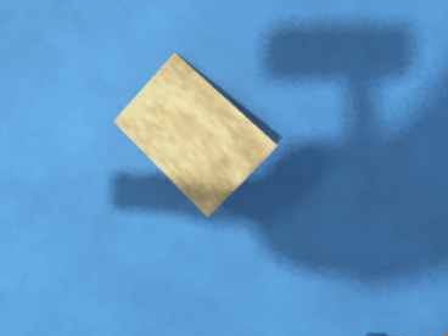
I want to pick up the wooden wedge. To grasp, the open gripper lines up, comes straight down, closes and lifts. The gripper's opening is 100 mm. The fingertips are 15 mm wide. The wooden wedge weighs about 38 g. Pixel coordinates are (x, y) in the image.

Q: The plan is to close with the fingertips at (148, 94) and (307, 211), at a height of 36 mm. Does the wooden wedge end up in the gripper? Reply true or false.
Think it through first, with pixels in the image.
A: Way in: clear.
Between the pads: nothing. They close 4 mm short of it.
Answer: false
